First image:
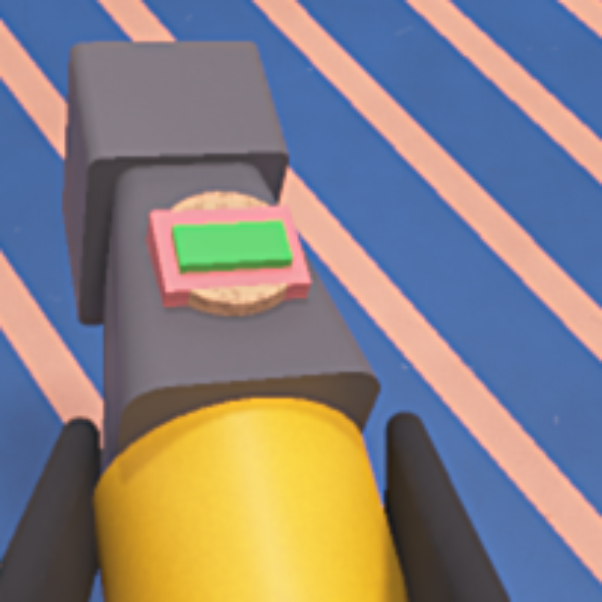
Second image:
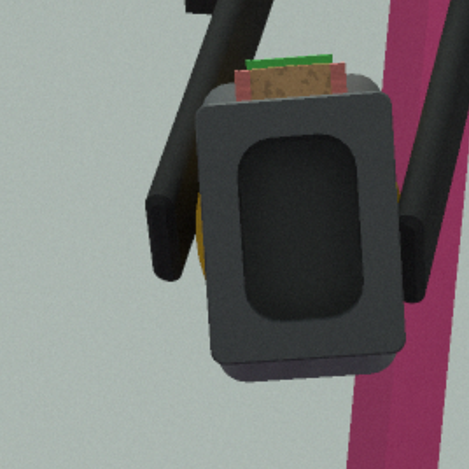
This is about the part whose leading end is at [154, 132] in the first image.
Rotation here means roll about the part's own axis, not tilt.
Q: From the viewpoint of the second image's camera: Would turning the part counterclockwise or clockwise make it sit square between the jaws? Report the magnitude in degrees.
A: 9° clockwise
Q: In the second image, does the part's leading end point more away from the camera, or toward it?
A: toward
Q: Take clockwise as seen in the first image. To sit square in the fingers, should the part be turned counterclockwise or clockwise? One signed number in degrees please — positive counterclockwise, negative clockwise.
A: 9
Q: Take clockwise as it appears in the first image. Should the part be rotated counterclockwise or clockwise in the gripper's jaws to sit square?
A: counterclockwise
